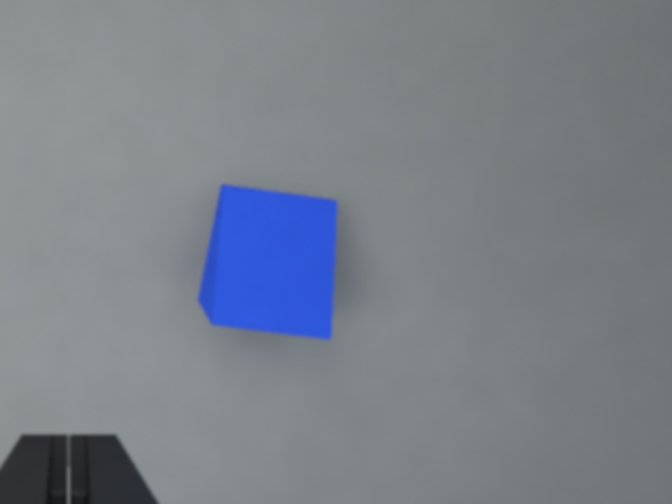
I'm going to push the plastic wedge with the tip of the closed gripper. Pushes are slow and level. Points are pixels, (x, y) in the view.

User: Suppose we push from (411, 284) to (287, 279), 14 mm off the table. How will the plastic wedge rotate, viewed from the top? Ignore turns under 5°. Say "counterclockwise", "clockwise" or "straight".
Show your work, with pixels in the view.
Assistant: In the view, it goes mostly left.
The center of mass is at (267, 273). Projected to the push's height, it's at (272, 277).
The push's line passes through the center of mass.
Pushing left, through the center of mass, slides it with almost no turn.
Answer: straight
